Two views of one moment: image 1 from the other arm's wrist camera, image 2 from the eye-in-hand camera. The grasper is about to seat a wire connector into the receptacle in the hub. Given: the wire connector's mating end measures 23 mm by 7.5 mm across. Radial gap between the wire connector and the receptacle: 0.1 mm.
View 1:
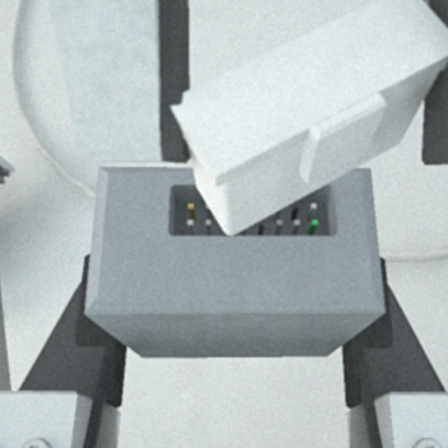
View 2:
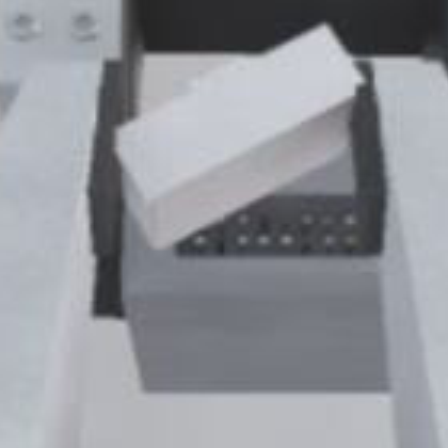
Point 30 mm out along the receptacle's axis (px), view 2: (285, 115)
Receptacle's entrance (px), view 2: (275, 225)
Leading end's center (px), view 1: (300, 163)
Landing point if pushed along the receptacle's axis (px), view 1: (288, 213)
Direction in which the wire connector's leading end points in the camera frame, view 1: [-0.01, 0.33, 0.94]
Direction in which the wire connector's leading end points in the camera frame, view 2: [-0.03, 0.44, 0.90]
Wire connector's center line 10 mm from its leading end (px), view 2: (237, 134)
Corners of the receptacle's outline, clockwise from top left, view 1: (170, 184), (334, 184), (338, 236), (167, 236)
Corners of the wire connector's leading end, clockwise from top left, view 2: (121, 194), (308, 97), (345, 153), (155, 253)
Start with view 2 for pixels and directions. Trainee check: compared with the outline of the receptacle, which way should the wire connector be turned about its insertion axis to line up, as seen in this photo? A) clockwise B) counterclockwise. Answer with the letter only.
A
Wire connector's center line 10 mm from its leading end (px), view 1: (311, 112)
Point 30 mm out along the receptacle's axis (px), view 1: (265, 69)
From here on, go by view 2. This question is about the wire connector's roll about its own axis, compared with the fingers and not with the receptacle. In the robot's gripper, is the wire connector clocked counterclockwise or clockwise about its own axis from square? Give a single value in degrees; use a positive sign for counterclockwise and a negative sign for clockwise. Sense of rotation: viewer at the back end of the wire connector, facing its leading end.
30
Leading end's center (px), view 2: (234, 173)
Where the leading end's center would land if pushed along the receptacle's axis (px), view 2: (233, 221)
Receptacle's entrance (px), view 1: (253, 209)
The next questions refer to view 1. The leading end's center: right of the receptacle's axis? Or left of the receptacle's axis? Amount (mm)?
Right, 4.8 mm
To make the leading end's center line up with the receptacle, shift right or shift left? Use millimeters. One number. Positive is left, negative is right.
4.8
